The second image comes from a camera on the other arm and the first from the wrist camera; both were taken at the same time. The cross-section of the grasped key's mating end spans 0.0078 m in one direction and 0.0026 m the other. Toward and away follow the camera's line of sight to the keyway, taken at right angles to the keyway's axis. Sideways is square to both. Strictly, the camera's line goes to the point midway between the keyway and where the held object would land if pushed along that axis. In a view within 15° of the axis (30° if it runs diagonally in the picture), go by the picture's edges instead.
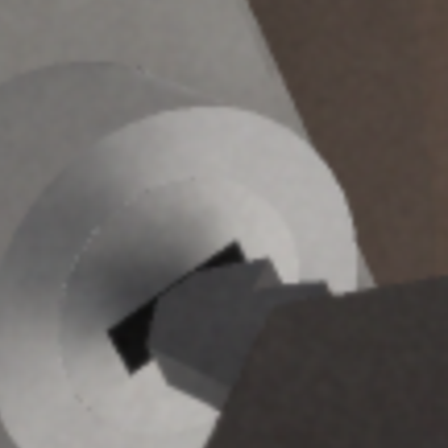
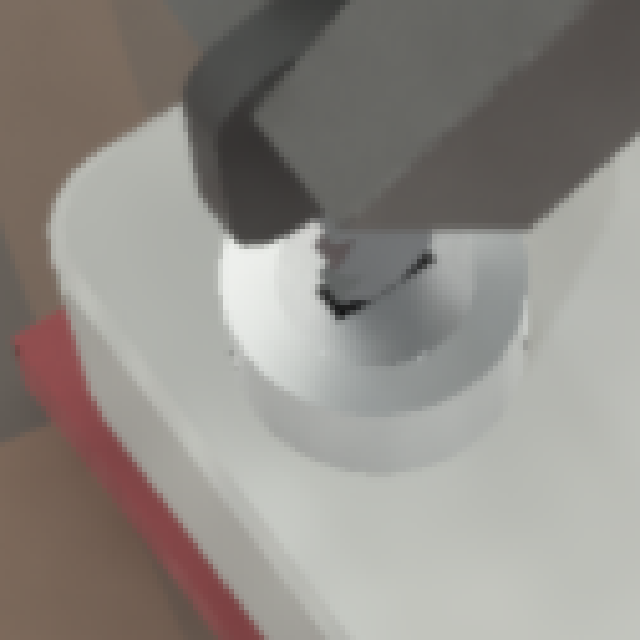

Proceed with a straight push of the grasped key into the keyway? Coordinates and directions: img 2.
Yes. It's lined up and straight, so push it straight in.
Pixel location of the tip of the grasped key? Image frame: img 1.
[186, 303]
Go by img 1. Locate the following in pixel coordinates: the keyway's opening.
[183, 306]
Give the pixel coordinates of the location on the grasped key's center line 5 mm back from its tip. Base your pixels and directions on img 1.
[242, 330]
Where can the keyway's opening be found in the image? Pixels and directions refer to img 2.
[375, 275]
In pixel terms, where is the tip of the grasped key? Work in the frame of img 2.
[375, 276]
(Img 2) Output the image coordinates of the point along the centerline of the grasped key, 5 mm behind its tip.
[373, 246]
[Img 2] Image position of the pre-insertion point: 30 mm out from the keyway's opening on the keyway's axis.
[361, 72]
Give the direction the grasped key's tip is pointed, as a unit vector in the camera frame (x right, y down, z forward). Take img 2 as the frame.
[-0.13, 0.33, 0.94]
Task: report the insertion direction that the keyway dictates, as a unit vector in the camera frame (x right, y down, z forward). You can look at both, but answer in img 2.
[-0.13, 0.33, 0.93]
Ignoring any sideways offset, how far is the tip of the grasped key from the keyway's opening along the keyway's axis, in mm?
0.2 mm
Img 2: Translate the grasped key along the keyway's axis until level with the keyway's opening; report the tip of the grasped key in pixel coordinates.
[375, 277]
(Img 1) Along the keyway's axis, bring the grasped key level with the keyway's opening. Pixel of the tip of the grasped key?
[184, 302]
